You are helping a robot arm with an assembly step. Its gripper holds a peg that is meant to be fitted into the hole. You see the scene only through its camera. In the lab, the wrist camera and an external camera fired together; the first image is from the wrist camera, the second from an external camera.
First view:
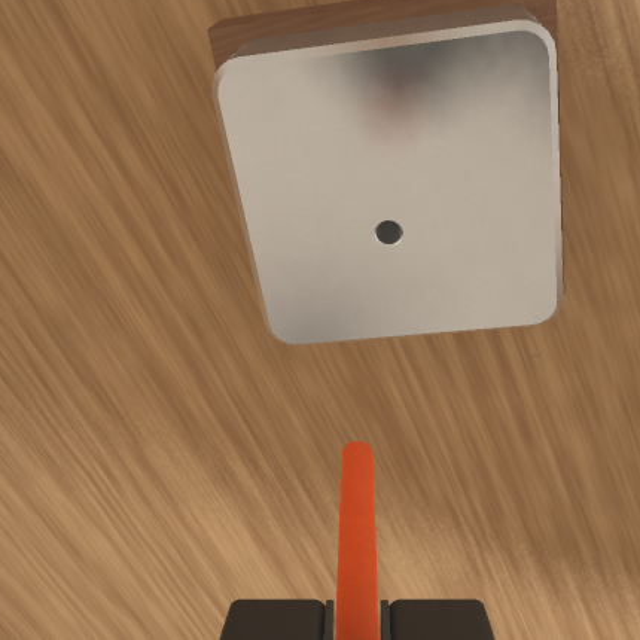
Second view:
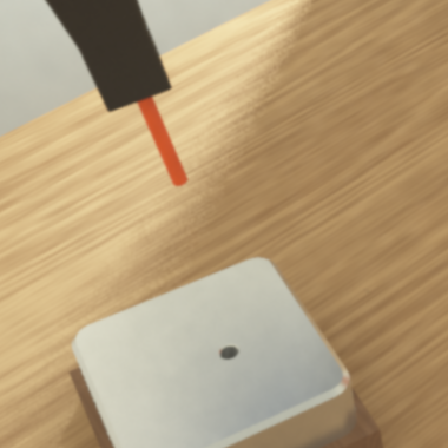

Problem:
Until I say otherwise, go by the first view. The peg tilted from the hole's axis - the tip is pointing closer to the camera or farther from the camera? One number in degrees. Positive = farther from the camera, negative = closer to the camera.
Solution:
7
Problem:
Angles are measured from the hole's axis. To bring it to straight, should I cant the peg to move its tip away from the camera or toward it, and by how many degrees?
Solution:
Tip toward the camera, 7°
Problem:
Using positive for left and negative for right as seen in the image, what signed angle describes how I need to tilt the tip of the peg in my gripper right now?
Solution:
-3°
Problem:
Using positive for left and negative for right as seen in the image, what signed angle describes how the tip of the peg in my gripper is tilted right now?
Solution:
3°
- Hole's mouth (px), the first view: [388, 233]
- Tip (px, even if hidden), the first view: [357, 452]
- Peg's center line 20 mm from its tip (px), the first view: [357, 552]
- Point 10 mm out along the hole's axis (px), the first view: [387, 252]
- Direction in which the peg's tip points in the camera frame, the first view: [0.00, -0.33, 0.94]
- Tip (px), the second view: [181, 182]
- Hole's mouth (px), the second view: [228, 351]
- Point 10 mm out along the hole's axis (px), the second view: [223, 331]
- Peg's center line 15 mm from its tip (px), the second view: [163, 141]
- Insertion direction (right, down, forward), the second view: [0.07, 0.76, 0.65]
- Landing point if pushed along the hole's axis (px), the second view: [229, 357]
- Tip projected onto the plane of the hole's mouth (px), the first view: [378, 231]
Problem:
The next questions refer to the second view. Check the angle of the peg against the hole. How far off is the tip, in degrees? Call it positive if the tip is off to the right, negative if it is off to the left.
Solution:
+7°
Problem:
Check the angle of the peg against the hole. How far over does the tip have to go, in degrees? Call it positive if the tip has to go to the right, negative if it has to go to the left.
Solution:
-7°
